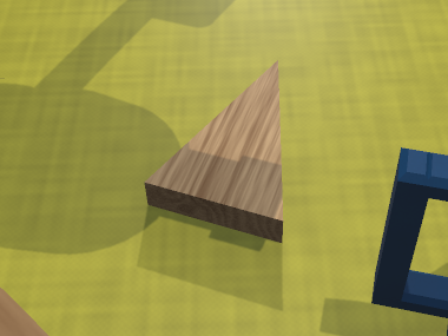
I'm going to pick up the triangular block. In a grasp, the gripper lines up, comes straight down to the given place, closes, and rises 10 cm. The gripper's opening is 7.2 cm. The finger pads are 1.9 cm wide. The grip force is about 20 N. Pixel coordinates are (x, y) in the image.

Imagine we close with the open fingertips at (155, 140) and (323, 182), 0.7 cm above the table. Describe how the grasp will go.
It's held firmly, and lifts cleanly.
